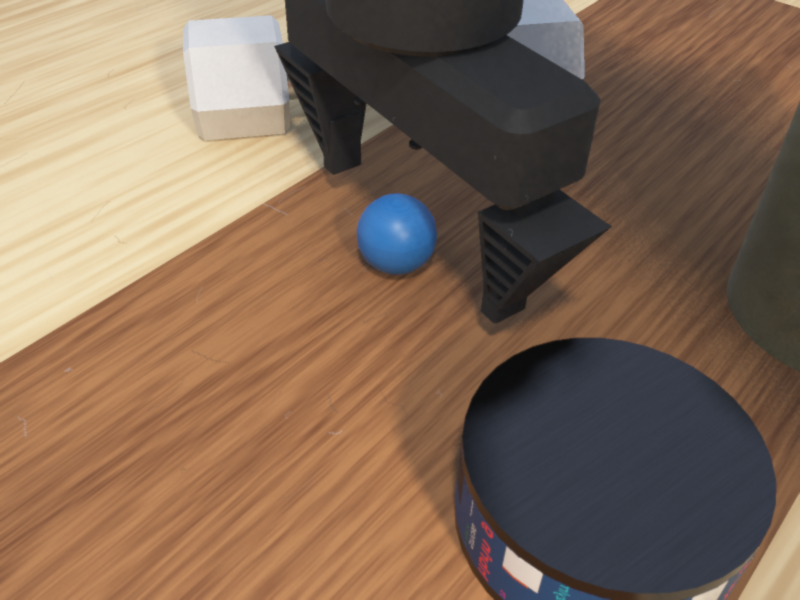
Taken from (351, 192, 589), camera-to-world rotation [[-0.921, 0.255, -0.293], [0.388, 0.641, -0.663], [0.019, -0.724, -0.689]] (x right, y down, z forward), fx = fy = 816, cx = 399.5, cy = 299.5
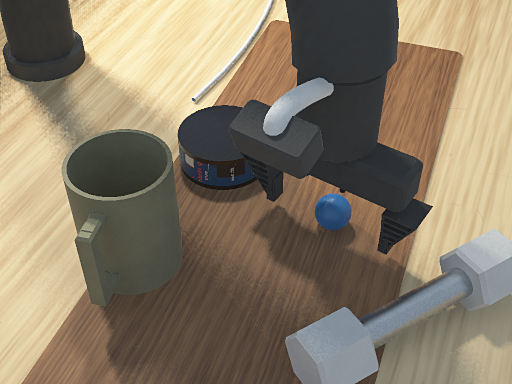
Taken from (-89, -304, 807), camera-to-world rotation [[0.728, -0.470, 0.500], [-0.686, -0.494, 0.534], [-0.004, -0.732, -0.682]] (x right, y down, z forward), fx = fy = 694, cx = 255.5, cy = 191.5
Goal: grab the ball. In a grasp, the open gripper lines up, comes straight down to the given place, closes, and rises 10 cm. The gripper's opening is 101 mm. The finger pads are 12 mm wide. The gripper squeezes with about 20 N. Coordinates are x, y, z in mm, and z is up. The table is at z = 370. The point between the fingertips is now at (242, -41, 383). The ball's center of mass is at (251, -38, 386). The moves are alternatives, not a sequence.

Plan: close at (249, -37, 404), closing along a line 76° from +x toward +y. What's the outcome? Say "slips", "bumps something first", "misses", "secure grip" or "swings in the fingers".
misses

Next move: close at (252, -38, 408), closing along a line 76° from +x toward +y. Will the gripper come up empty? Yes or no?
Yes

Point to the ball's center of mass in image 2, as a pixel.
(333, 211)

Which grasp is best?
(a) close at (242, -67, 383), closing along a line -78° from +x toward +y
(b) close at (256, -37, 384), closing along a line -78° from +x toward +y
(b)

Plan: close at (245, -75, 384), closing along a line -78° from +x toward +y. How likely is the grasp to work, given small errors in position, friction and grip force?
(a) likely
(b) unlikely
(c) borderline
b
